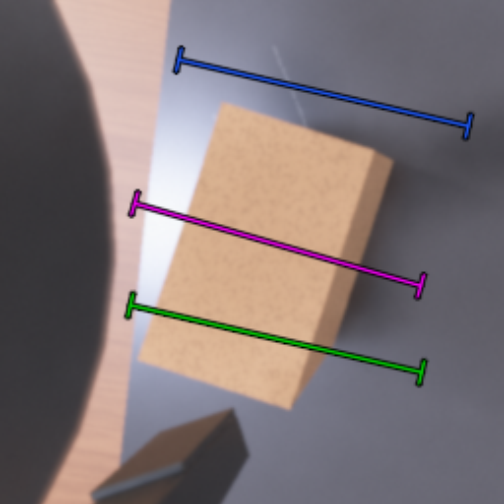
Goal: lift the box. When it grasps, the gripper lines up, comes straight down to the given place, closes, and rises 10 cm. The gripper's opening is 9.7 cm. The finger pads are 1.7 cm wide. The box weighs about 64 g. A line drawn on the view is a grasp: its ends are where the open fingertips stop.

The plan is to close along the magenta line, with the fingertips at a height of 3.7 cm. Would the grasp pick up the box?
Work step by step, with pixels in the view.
Open fingertips: [134, 203] and [420, 285]
Way in: clear.
The fingers overlap it by 4.6 cm from their tips.
Width at the pads: 4.3 cm
Once gripped, the pads press on it head-on.
Weight: about 64 g
Center of mass: [286, 243], 0.2 cm horizontally from the middle of where it's gripped
The pads can hold that.
Answer: Yes.
